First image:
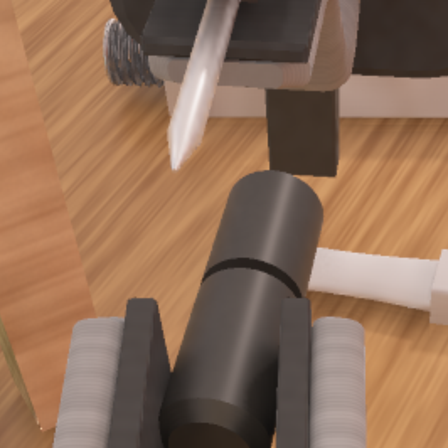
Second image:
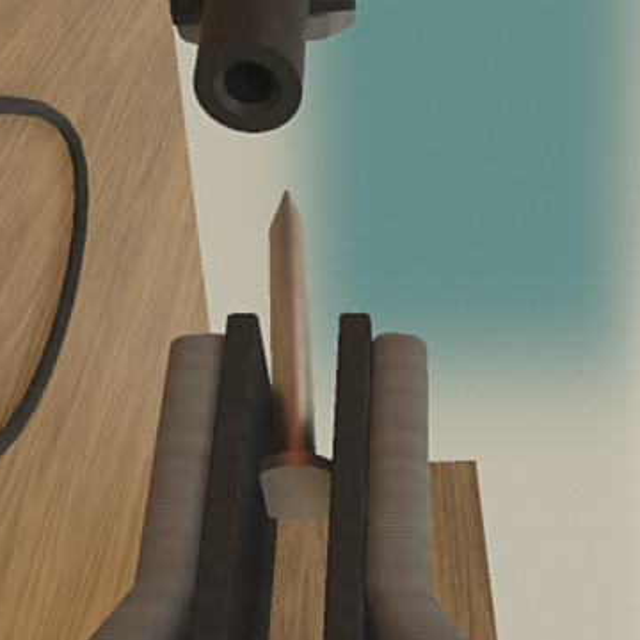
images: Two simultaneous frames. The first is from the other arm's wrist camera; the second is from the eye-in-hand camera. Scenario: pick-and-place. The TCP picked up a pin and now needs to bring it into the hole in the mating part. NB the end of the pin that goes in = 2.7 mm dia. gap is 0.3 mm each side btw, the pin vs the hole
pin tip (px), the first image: [174, 170]
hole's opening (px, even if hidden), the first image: [275, 210]
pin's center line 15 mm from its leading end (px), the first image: [208, 52]
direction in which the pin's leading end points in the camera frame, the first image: [-0.11, 0.81, -0.58]
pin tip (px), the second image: [286, 192]
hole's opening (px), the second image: [247, 88]
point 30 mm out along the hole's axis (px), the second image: [208, 437]
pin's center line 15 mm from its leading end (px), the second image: [291, 349]
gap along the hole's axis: 0.001 m
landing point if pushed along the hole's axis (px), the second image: [287, 180]
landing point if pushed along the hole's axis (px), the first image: [170, 181]
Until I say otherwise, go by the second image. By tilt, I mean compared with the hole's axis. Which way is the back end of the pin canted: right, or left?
It's canted right.
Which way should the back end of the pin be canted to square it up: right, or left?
It should be canted left.
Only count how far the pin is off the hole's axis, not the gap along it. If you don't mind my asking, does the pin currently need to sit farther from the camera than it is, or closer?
closer
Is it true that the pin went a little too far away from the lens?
Yes
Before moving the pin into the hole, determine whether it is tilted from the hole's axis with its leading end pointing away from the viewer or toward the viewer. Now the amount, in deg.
toward, 0.8°
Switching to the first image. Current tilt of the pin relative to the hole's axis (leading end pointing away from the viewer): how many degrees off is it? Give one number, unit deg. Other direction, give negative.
3.2
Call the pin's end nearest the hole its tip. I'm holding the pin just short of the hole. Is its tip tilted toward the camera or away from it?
Away from the camera.
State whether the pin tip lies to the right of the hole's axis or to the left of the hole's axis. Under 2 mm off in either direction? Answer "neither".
left
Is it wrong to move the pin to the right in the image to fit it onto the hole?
No
